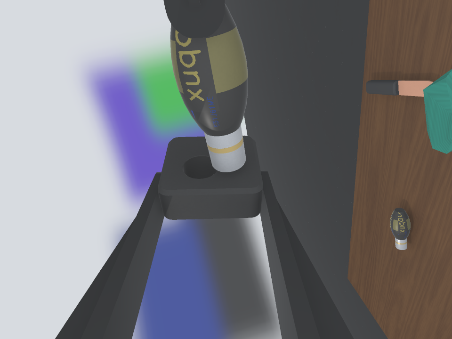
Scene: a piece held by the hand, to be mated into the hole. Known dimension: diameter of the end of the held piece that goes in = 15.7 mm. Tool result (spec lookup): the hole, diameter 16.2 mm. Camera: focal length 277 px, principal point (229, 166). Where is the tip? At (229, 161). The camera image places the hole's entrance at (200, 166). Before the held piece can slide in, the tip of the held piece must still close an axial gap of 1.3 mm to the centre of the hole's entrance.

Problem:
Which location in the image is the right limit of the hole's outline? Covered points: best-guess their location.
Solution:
(218, 165)
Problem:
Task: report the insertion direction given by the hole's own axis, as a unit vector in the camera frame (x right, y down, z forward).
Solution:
[0.00, 0.77, 0.64]
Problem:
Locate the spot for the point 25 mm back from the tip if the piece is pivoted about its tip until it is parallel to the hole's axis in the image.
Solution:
(228, 113)
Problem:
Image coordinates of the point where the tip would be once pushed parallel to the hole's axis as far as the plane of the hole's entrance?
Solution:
(229, 164)
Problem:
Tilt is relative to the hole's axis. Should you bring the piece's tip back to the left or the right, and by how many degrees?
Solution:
The left, 9°
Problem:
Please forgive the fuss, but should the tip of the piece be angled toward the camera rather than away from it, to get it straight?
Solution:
No
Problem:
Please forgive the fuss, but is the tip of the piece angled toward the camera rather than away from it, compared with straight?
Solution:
Yes
